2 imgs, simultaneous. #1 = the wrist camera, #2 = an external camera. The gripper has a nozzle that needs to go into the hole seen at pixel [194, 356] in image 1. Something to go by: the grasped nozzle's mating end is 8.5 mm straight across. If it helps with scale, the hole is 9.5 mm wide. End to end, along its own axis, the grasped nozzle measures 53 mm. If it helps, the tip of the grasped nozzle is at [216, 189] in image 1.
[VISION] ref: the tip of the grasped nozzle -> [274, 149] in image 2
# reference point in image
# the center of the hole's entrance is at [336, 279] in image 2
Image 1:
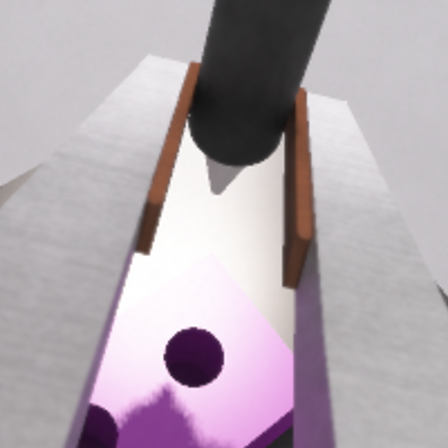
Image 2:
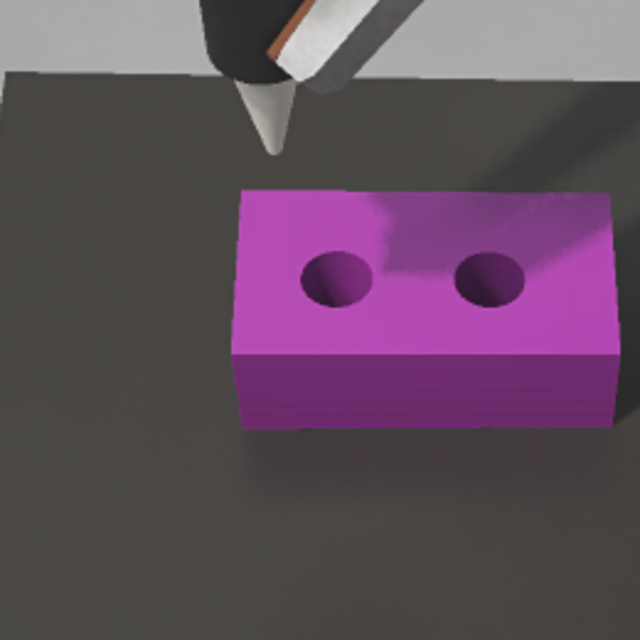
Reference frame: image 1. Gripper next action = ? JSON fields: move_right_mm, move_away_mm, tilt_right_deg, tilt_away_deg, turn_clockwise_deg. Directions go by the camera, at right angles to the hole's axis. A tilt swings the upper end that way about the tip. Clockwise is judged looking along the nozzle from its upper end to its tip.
{"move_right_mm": 4.1, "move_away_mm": -9.6, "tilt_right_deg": 0, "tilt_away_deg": 0, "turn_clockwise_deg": 0}
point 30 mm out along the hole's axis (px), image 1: [221, 276]
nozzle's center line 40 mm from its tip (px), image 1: [269, 10]
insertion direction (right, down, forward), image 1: [-0.17, 0.62, 0.77]
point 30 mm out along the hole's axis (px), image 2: [325, 123]
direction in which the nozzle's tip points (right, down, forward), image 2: [-0.10, 0.56, 0.82]
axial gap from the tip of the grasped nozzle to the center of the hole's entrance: 35.2 mm
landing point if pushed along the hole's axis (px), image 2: [294, 333]
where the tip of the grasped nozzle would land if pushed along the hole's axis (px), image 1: [187, 293]

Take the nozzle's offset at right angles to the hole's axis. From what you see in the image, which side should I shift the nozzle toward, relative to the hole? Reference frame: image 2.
The right

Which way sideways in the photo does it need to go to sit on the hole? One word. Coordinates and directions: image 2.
right
